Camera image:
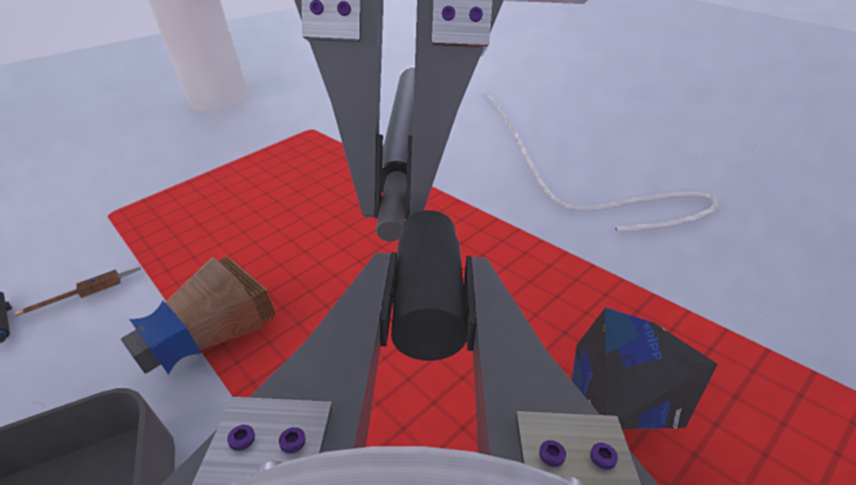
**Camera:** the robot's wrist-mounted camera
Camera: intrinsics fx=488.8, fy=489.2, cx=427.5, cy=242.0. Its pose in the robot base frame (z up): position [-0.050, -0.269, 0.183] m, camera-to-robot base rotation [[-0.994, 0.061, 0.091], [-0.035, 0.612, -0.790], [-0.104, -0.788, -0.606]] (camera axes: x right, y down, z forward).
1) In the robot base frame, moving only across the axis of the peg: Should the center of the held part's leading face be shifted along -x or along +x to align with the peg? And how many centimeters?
1.28 cm +x
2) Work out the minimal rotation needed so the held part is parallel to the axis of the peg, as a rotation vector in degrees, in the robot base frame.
[0, 0, -2]
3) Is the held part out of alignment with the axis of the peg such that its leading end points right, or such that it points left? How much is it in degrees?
2° left
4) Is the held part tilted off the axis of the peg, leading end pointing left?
Yes
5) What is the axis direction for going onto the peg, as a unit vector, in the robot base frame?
[0.00, -1.00, 0.00]
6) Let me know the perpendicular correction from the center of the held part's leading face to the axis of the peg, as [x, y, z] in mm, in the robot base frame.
[12.8, 0.0, -1.4]
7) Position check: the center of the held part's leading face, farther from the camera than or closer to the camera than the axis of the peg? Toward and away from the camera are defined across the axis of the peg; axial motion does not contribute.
Closer
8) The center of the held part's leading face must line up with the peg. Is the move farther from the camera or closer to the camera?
Farther
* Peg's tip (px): [389, 231]
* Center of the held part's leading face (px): [428, 232]
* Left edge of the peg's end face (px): [377, 230]
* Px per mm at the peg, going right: 3.2
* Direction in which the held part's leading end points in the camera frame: [0.00, -0.61, 0.79]
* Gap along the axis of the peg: 0.34 cm
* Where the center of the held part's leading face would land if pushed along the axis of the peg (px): [428, 225]
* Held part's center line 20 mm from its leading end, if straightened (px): [426, 275]
